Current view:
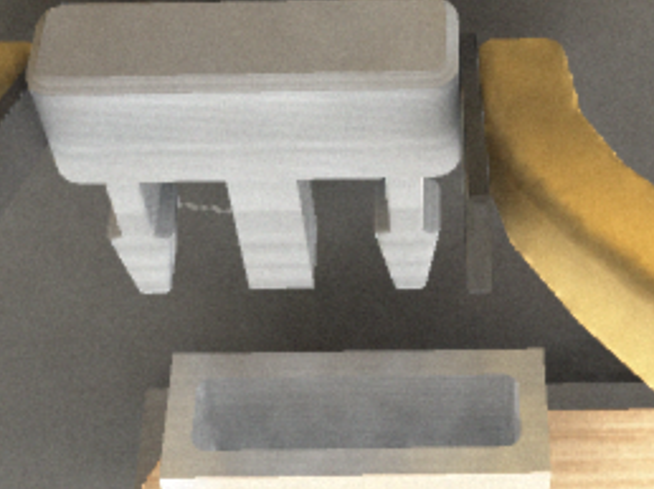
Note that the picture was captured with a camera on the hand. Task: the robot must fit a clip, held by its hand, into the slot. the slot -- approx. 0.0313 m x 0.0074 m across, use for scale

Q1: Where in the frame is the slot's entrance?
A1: [357, 411]
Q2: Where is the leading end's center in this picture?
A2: [284, 261]
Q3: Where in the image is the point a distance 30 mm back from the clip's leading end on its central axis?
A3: [249, 72]
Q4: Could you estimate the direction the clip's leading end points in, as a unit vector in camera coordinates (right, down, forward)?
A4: [0.02, 0.67, 0.74]
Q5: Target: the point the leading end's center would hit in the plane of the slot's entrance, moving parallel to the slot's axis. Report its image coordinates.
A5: [291, 309]
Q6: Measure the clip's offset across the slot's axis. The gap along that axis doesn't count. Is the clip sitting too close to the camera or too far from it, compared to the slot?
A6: Too far
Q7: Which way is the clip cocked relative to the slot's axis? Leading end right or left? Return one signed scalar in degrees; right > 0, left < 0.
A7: 1
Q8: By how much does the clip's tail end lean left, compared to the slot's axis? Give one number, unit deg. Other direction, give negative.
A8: 1
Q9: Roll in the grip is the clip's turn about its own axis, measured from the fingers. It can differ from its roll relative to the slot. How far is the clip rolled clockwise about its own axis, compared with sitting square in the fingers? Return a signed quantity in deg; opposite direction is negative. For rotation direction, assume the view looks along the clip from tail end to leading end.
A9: 0
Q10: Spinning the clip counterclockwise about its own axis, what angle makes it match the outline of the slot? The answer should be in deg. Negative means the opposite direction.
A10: 0
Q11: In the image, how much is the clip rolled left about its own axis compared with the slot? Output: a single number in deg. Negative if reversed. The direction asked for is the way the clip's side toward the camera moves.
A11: 0
